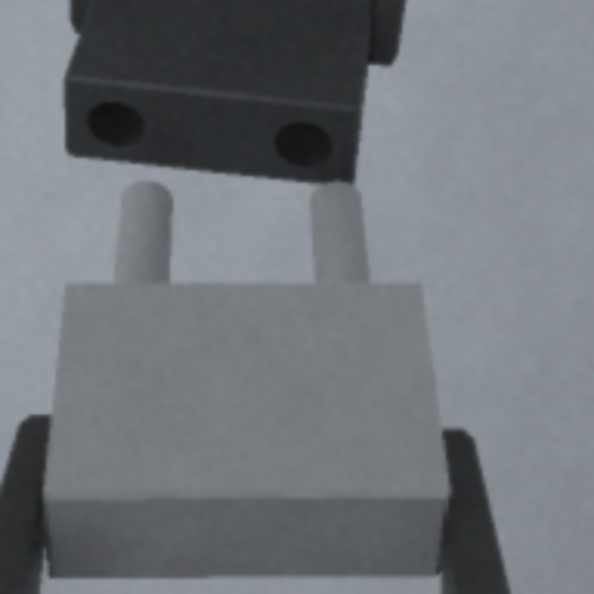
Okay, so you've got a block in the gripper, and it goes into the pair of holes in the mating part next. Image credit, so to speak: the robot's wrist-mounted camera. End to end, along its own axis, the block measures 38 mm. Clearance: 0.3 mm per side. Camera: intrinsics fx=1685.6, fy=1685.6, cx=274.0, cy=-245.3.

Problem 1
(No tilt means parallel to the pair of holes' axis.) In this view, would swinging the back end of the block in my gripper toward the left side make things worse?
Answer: No
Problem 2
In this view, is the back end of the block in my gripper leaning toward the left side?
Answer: No
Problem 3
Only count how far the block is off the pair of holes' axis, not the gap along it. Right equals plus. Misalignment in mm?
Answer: 4 mm
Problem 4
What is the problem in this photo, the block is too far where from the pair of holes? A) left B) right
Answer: B
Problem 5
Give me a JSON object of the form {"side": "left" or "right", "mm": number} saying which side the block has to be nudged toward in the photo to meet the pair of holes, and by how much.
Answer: {"side": "left", "mm": 4}
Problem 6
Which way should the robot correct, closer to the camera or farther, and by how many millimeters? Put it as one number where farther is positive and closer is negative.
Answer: -5 mm
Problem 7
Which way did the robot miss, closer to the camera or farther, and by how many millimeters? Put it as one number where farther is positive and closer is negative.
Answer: +5 mm
